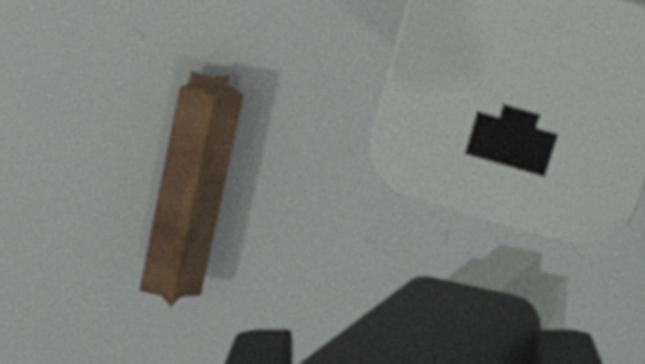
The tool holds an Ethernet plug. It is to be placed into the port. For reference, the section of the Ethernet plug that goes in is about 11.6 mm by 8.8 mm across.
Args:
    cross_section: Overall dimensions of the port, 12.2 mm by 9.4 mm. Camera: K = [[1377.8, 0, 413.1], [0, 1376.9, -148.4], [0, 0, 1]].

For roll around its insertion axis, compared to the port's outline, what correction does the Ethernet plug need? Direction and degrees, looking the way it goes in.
Clockwise 14°
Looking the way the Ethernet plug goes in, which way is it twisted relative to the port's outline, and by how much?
Counterclockwise, 14°
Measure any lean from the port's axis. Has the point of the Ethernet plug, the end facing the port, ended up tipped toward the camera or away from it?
Away from it
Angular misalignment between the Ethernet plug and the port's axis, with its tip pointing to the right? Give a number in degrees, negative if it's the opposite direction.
19
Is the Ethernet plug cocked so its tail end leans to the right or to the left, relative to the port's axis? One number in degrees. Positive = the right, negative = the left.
-19
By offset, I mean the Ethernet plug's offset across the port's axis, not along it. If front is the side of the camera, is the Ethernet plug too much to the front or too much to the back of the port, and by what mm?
Too much to the front, 2 mm.
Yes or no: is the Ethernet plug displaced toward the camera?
Yes
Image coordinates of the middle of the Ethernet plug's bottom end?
(518, 294)
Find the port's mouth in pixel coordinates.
(511, 144)
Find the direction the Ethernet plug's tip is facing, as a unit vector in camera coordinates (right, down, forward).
[0.41, -0.03, 0.91]
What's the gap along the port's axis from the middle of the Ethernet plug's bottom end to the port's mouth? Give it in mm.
42 mm
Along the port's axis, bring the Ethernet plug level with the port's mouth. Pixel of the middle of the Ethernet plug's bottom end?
(529, 135)
